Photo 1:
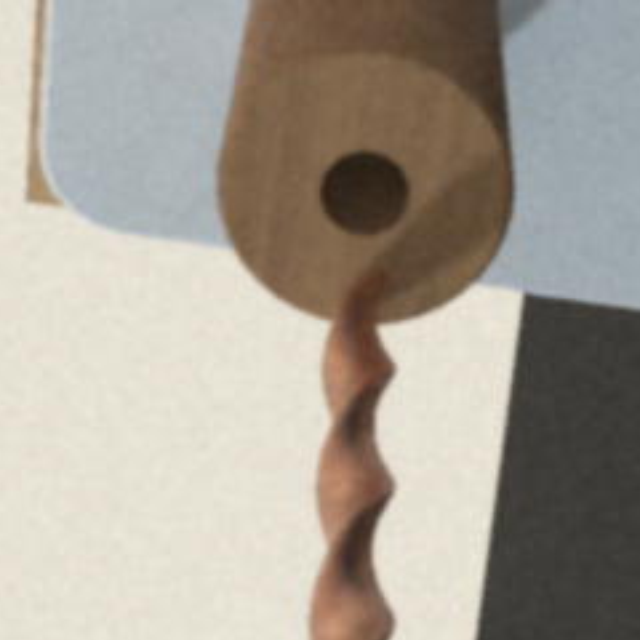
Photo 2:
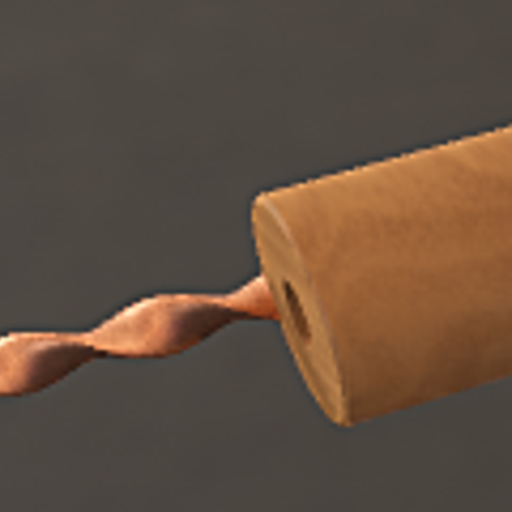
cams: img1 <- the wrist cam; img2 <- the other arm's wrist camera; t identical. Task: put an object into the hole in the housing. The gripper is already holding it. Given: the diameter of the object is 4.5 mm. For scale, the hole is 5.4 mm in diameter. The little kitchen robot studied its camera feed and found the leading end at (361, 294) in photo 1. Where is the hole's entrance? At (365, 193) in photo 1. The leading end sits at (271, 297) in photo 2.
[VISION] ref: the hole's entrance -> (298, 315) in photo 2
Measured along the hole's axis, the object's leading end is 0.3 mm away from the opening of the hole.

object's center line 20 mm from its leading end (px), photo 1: (355, 496)
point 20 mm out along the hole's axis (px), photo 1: (356, 351)
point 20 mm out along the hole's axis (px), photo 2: (42, 389)
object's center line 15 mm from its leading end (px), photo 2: (83, 348)
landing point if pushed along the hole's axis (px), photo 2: (276, 296)
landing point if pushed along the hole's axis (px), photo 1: (361, 292)

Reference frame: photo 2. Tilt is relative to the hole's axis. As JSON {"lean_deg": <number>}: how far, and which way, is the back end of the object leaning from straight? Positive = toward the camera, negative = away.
{"lean_deg": -6.2}

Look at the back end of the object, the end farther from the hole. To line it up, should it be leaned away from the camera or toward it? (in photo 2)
Toward it

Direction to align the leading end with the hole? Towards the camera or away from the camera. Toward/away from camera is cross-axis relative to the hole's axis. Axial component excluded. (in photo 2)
towards

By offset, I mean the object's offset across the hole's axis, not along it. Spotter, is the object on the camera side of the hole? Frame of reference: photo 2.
No
